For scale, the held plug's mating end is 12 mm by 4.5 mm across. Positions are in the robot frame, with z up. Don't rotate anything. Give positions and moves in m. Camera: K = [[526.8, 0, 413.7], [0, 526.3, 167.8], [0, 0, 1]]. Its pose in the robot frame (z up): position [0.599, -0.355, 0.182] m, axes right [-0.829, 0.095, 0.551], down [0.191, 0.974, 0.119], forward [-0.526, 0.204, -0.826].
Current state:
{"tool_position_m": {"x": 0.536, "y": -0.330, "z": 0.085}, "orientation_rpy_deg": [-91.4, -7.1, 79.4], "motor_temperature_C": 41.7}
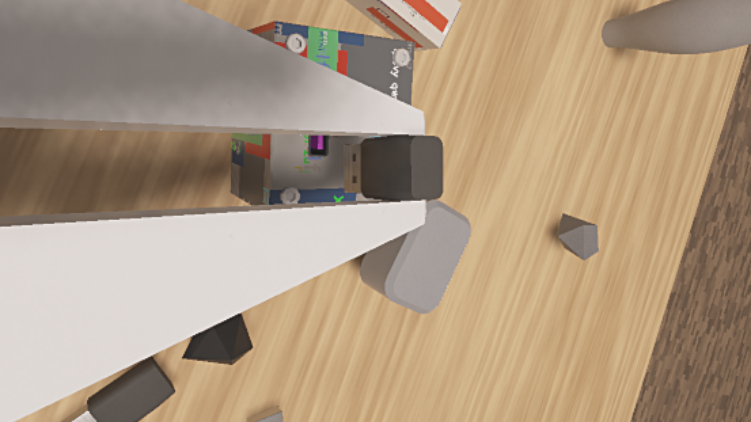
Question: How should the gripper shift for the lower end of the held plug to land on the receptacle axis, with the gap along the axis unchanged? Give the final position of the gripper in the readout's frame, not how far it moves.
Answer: {"x": 0.534, "y": -0.338, "z": 0.085}
